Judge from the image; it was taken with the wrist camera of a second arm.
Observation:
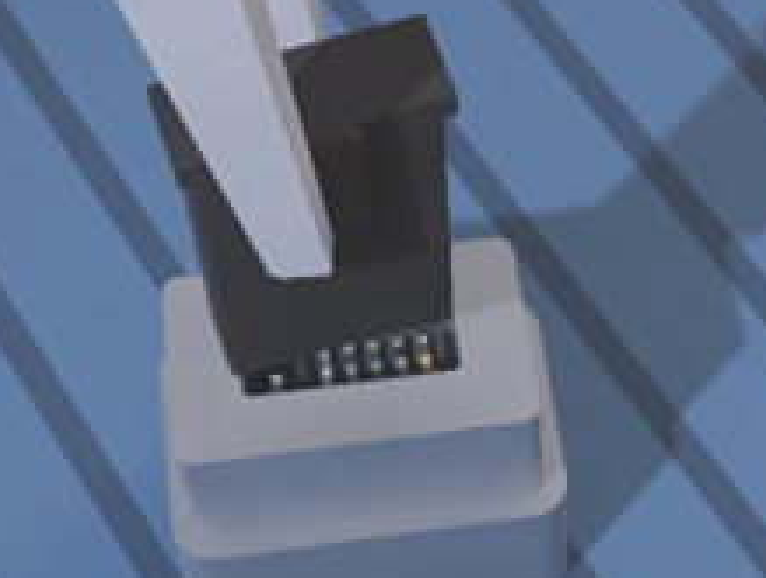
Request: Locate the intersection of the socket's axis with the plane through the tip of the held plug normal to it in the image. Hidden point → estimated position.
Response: (333, 254)
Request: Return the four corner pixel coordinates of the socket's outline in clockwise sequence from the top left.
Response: (234, 326), (451, 298), (463, 369), (242, 398)
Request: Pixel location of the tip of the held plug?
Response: (332, 312)
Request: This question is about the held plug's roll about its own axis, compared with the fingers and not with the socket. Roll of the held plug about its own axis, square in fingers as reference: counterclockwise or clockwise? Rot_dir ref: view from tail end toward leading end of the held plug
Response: Counterclockwise
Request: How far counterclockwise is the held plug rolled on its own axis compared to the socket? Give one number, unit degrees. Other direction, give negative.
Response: 11
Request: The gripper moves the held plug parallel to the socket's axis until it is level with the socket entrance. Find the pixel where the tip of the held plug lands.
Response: (347, 404)
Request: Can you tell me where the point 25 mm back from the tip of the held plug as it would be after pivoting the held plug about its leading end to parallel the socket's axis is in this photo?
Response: (294, 80)
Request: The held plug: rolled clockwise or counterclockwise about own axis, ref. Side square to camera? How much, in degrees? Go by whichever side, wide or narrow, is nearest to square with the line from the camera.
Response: Counterclockwise, 11°
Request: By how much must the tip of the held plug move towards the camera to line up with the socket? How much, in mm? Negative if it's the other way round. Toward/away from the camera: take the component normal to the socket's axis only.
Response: -5.3
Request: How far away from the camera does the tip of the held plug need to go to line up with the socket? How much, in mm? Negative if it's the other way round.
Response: 5.3
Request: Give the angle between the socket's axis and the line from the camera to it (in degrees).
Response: 36°
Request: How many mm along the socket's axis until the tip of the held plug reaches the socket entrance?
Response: 12.1 mm
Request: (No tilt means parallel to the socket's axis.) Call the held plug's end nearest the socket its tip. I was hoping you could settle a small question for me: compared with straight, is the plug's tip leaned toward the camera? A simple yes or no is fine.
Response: No
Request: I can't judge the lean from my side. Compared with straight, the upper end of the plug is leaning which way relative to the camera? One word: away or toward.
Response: toward
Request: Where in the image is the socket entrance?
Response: (348, 347)
